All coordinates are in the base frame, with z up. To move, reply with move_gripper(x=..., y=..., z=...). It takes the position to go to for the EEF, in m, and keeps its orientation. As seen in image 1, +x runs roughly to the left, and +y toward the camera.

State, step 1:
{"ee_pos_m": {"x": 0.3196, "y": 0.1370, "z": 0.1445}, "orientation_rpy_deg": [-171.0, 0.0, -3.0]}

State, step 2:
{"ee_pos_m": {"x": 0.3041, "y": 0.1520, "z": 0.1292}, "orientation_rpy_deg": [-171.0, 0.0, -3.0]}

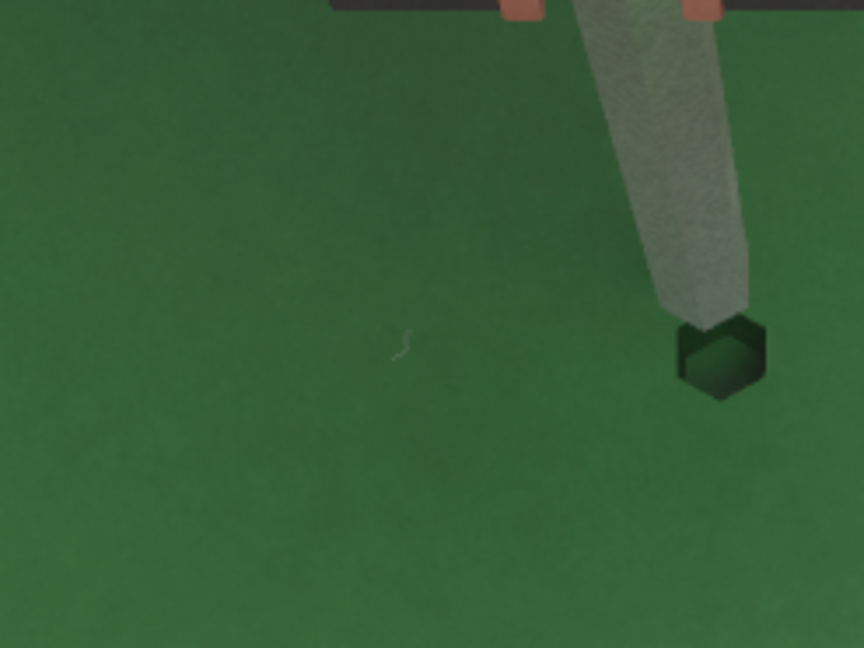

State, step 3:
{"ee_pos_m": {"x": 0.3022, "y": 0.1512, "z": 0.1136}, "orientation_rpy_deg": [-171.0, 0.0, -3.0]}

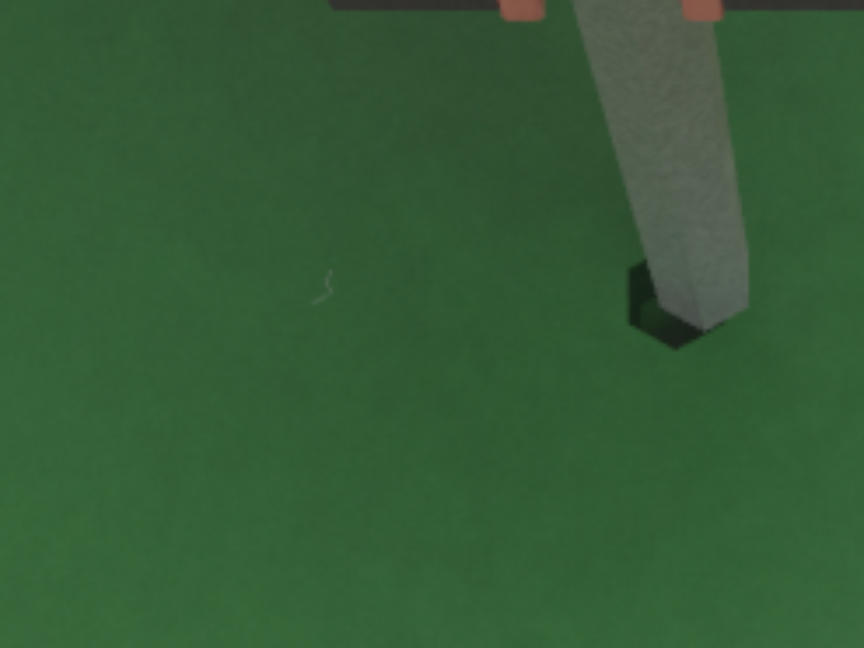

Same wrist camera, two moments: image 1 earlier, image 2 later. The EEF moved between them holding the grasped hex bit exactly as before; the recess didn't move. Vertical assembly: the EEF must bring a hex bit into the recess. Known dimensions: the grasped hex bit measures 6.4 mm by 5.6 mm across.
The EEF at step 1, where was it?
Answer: {"x": 0.3196, "y": 0.1370, "z": 0.1445}
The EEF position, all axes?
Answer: {"x": 0.3022, "y": 0.1512, "z": 0.1136}
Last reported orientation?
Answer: [-171.0, 0.0, -3.0]
